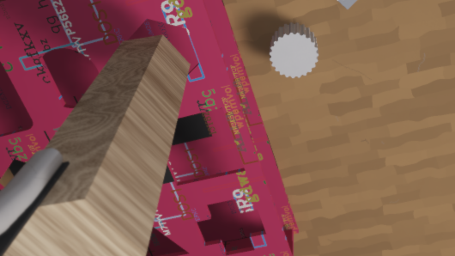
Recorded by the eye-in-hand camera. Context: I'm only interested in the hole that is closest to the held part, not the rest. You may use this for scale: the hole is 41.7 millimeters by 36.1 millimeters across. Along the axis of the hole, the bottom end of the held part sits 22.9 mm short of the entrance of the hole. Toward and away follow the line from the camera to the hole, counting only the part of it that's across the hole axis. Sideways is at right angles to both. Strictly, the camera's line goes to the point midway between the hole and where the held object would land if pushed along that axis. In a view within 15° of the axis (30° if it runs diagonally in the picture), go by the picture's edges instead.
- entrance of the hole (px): (161, 54)
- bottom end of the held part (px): (150, 70)
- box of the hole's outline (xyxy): [124, 19, 197, 87]
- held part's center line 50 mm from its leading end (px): (133, 110)
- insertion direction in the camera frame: [0.05, -0.42, 0.90]
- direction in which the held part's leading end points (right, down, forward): [-0.06, -0.35, 0.94]
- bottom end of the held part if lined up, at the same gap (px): (150, 71)
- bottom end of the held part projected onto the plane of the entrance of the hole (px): (161, 53)
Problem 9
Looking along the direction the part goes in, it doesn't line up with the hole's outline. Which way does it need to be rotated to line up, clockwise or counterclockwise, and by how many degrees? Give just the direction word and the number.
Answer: clockwise 22
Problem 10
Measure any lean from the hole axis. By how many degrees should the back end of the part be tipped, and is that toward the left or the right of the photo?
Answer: 3°, toward the left.
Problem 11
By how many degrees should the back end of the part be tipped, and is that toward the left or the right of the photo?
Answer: 3°, toward the left.
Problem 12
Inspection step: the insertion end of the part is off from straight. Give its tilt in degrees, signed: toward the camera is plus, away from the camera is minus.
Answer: -7°
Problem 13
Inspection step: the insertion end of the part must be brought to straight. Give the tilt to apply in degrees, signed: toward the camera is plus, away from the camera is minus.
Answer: 7°
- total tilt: 8°
